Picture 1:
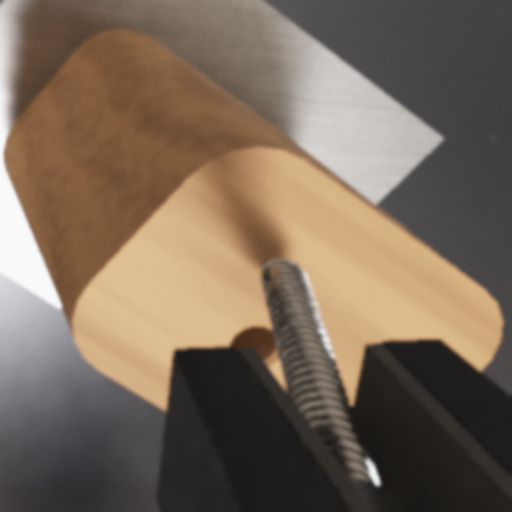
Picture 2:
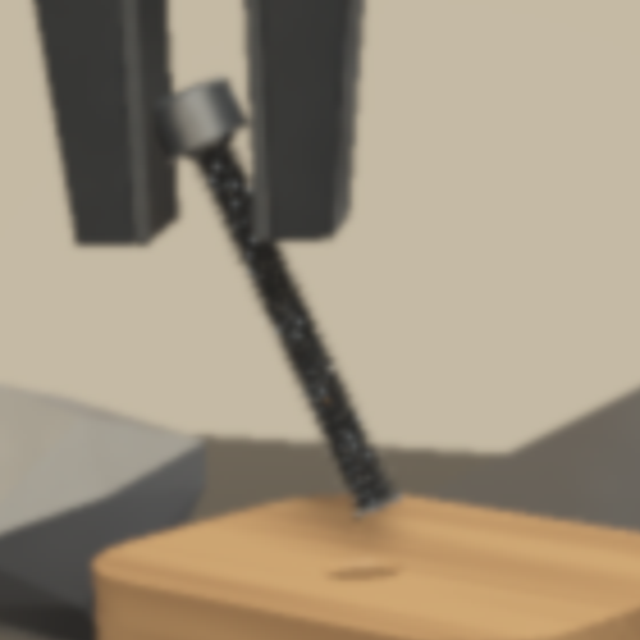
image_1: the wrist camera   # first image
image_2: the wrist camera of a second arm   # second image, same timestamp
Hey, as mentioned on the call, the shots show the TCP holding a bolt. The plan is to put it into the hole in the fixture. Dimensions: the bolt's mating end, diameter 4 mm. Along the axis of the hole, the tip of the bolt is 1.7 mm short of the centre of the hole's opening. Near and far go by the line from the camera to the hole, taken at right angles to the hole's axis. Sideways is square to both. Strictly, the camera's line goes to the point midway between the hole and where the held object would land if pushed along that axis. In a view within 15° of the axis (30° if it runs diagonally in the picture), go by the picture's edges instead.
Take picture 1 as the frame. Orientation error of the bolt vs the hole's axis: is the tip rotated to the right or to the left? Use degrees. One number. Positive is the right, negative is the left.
14.5
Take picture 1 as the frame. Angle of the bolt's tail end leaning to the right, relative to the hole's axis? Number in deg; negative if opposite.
-14.5
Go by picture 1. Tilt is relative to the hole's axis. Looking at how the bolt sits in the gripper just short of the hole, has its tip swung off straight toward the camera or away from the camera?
Its tip has swung 19.3° away from the camera.
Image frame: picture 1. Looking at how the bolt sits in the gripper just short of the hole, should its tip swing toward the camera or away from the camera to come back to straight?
Its tip should swing 19.3° toward the camera.
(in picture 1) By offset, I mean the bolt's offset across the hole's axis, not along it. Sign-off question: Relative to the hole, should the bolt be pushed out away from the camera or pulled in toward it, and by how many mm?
Out away from the camera, 7.6 mm
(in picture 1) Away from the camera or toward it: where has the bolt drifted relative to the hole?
Toward it
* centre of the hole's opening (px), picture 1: (255, 348)
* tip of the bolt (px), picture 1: (282, 276)
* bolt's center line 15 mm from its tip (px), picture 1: (312, 379)
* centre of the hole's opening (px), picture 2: (362, 569)
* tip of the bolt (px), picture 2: (379, 509)
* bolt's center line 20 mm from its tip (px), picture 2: (258, 249)
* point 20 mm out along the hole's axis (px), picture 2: (349, 271)
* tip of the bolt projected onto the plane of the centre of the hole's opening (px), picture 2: (380, 534)
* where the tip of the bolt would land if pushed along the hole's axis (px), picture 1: (272, 264)
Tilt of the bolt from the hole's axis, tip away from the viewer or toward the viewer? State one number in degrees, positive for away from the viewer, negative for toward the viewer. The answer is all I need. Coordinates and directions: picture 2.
-8.6
